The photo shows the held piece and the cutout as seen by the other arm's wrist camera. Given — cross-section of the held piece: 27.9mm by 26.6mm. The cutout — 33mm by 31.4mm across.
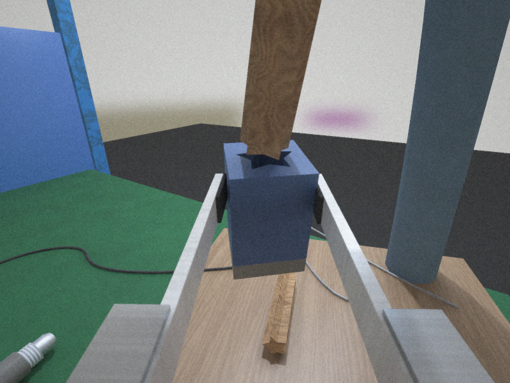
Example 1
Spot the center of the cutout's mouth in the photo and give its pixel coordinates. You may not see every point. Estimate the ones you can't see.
[266, 156]
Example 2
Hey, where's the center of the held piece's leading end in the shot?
[263, 147]
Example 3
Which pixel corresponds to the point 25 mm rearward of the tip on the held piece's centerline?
[271, 102]
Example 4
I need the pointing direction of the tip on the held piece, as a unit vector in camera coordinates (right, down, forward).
[-0.13, 0.81, 0.57]
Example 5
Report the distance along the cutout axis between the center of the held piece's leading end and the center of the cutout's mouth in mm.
4.2 mm
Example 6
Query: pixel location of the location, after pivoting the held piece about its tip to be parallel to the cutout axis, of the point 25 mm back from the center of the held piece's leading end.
[265, 101]
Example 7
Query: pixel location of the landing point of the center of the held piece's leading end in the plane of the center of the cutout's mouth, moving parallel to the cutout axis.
[263, 154]
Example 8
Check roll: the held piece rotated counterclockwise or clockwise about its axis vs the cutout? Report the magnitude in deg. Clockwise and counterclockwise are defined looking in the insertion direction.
clockwise, 13.2 deg
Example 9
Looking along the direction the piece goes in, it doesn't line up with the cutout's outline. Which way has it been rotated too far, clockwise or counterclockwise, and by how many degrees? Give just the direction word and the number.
clockwise 13.2
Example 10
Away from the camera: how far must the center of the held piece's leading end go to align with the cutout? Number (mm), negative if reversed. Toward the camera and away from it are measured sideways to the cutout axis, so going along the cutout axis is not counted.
-3.1
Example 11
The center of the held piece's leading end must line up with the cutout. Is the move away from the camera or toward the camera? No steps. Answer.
toward
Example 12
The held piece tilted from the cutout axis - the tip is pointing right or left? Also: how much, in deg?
left, 7.2 deg
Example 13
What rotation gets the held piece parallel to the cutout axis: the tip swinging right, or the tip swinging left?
right
